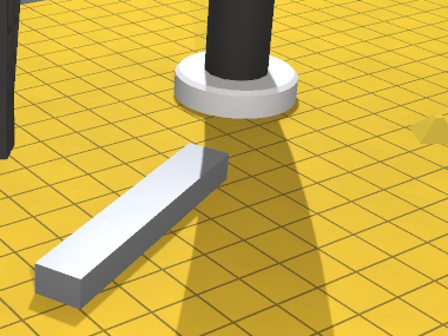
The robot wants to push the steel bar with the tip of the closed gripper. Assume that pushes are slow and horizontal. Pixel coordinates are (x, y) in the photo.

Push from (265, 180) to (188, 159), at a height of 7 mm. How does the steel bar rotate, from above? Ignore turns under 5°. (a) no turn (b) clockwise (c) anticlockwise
c
